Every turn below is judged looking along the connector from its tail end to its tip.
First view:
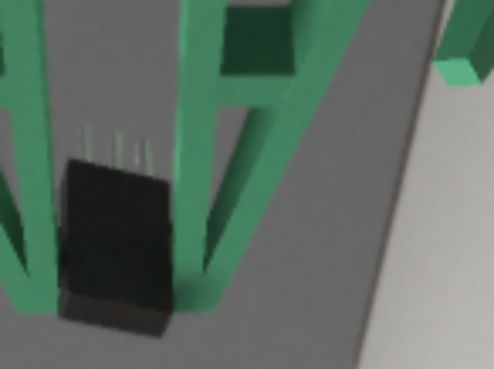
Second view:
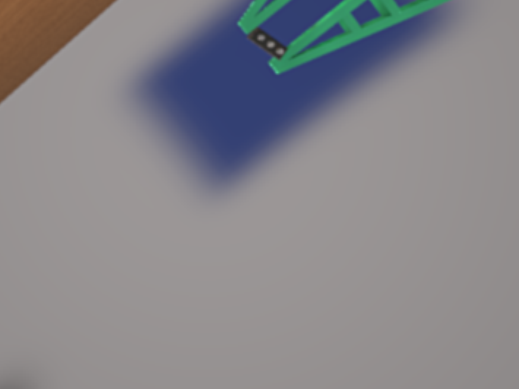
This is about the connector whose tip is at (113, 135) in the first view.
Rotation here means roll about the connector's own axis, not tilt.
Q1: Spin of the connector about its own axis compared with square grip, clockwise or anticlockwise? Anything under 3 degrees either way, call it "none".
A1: Clockwise
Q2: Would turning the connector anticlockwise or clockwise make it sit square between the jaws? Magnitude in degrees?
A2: Anticlockwise, 16.1 degrees
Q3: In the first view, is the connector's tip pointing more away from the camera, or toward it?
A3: Away
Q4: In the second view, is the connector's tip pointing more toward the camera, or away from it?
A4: Toward
